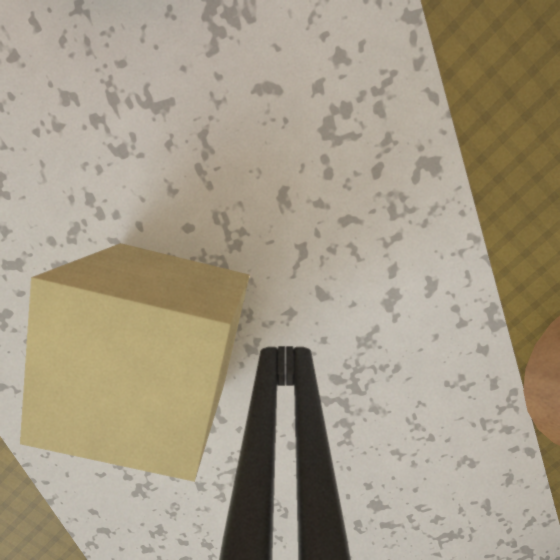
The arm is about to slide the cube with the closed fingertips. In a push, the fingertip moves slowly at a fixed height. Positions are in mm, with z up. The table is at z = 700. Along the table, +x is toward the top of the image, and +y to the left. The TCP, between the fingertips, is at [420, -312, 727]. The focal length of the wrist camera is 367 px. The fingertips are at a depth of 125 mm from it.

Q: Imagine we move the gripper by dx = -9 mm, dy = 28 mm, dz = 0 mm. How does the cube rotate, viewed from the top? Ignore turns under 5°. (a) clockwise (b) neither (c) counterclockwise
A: a

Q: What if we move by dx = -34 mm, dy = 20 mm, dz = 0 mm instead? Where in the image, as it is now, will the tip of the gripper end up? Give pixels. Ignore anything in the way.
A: [229, 435]

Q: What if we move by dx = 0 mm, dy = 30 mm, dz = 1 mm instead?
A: [197, 352]

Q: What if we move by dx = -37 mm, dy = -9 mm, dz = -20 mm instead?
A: [307, 410]

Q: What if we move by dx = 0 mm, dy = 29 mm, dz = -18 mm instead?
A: [212, 329]
